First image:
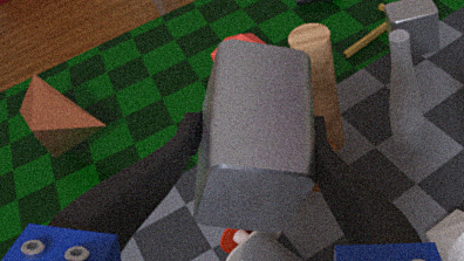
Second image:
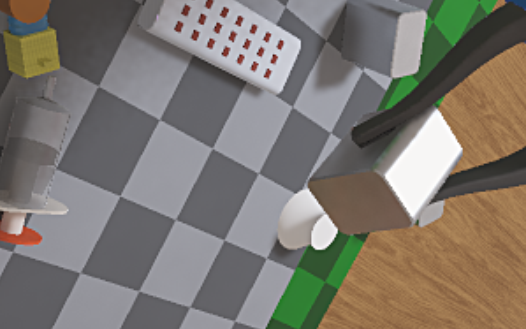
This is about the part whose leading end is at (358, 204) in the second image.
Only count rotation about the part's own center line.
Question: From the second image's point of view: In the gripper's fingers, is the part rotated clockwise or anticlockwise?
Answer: Anticlockwise
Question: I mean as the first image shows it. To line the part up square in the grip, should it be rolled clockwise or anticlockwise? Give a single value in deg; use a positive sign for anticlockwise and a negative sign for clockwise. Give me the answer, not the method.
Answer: 14
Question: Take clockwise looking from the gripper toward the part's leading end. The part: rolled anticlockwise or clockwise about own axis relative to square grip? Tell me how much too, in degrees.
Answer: Clockwise, 14°
